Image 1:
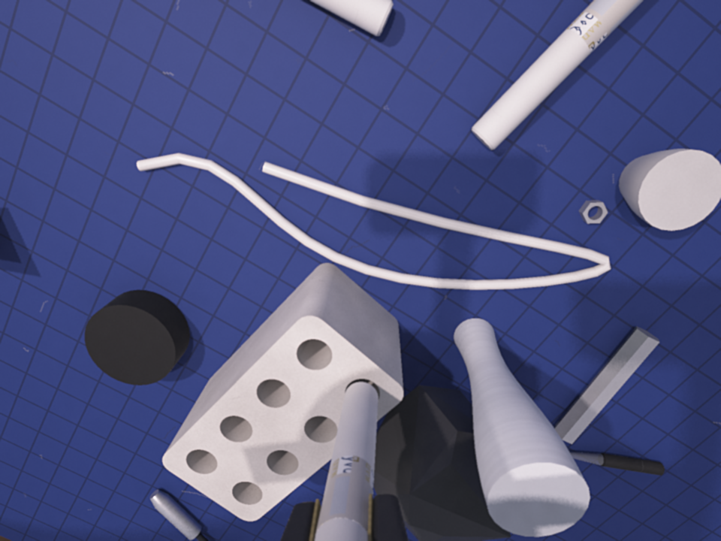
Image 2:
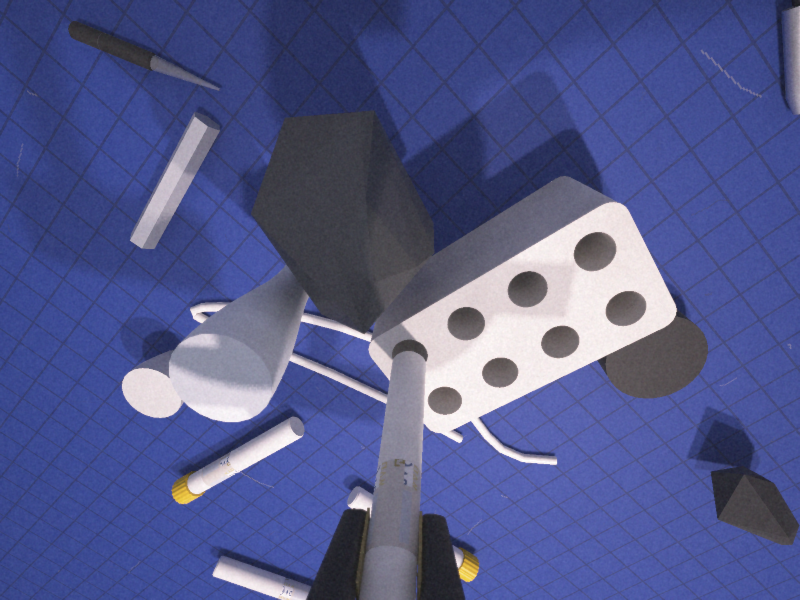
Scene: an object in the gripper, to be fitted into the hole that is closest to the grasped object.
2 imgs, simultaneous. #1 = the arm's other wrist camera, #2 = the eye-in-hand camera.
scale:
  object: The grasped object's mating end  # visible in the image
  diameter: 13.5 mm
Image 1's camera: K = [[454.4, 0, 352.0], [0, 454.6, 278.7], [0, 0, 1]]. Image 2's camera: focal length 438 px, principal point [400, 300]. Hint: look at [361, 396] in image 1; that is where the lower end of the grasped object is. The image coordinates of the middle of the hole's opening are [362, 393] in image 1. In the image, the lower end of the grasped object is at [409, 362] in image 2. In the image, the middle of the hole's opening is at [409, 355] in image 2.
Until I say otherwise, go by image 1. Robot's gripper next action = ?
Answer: Tilt the object's rear end 9° further from the camera, pivoting on its tip. Shift the object 0.0012 m further from the camera. Then push it straight in.
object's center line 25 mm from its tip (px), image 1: [357, 429]
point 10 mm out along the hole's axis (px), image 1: [361, 408]
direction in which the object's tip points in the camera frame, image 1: [0.08, -0.22, 0.97]
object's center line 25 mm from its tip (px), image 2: [404, 410]
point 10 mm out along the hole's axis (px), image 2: [408, 368]
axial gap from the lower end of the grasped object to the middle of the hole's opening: 0.0036 m
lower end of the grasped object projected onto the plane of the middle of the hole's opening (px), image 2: [409, 358]
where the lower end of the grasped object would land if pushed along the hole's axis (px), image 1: [361, 391]
